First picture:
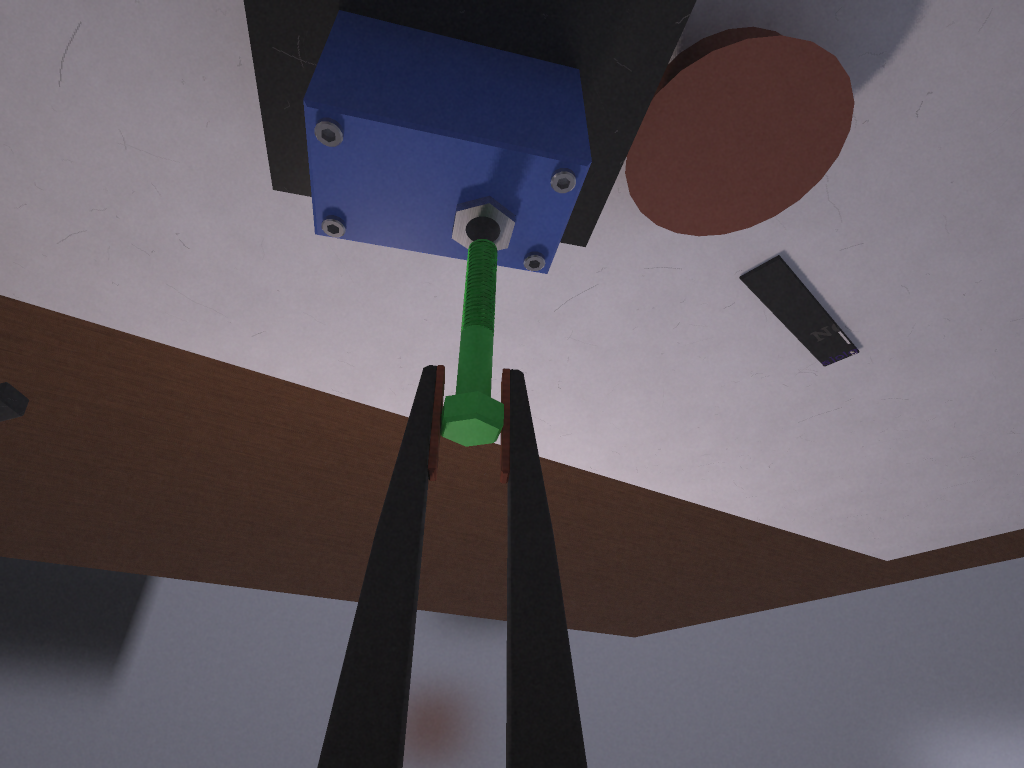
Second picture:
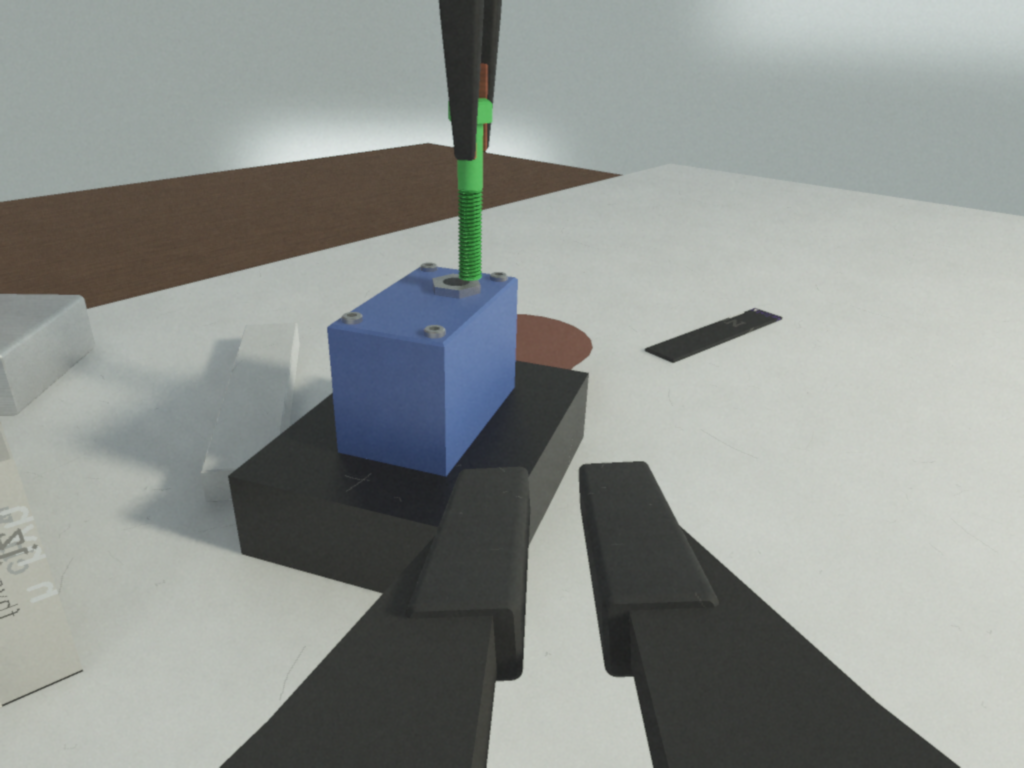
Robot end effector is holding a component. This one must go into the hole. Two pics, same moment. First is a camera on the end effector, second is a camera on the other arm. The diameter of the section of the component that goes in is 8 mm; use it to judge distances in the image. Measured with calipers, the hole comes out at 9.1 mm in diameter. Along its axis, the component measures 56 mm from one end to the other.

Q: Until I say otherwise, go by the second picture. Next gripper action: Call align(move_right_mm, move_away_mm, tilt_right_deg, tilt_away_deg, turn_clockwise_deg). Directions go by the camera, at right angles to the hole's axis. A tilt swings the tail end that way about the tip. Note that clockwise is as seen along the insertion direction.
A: align(-4.7, 0.9, 0, 1, 0)
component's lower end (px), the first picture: (482, 249)
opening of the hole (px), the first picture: (483, 230)
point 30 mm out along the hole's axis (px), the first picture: (479, 317)
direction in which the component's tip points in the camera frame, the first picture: [0.02, -0.83, 0.56]
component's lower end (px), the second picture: (470, 277)
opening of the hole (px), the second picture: (456, 281)
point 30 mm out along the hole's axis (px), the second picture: (455, 191)
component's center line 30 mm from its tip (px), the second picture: (470, 186)
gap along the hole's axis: 2 mm
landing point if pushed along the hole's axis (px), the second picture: (470, 282)
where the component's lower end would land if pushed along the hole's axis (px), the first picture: (483, 244)
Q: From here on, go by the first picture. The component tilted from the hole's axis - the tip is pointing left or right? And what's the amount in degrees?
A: right, 1°
